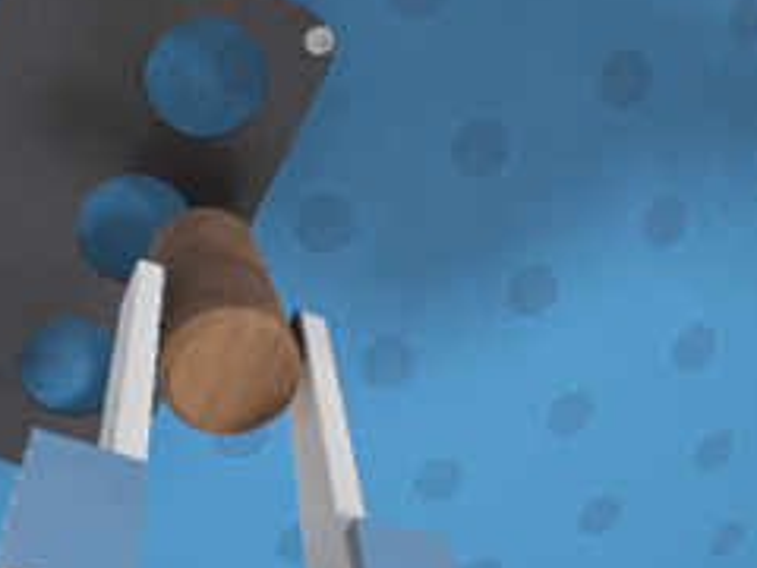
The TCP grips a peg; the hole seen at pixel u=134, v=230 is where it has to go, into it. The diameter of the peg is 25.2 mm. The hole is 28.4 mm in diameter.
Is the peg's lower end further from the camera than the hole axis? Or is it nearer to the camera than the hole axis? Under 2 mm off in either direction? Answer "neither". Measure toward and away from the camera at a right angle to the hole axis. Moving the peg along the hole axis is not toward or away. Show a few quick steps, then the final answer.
Tip at (202, 257), hole at (134, 230)
Gap along the axis ≈ 14.7 mm
Pushed straight in, it lands at (198, 236)
Its miss has a component of 14.1 px further from the camera
Scale that way ≈ 3.86 px/mm
Offset = 14.1 / 3.86 = 3.7 mm
=> Further

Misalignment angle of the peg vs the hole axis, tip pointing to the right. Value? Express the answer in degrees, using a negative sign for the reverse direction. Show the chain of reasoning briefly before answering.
Tip at (202, 257)
50 mm back along its center line: (225, 353)
If it were straight, that would be at (225, 353)
The difference has a component of 0.0 px to the left
At about 5.52 px/mm, that's 0.0 / 5.52 = 0.0 mm
Its back end leans asin(0.0 / 50) = 0° that way
=> 0

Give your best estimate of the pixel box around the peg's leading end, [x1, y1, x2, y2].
[157, 213, 248, 299]

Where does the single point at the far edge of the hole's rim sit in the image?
(142, 283)

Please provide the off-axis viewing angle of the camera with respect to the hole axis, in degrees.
19

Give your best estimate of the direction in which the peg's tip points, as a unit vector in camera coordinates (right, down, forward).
[-0.10, -0.37, 0.92]

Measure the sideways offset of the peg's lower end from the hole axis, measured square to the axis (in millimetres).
15.6
